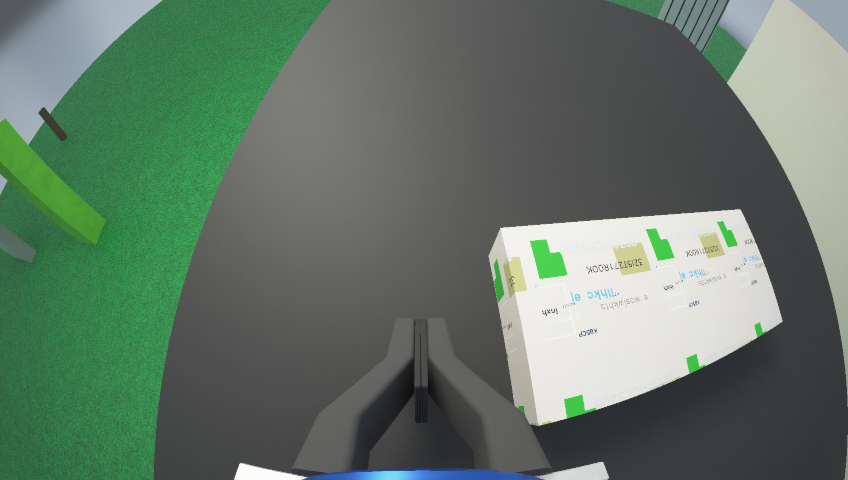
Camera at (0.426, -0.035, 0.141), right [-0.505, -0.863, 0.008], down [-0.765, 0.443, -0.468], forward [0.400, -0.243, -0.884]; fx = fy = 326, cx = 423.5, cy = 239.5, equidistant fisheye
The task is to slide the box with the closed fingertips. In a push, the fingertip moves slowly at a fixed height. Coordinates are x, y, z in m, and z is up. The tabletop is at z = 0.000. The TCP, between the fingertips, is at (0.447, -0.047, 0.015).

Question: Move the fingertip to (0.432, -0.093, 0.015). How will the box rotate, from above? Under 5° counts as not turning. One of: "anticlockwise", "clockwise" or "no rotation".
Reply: no rotation
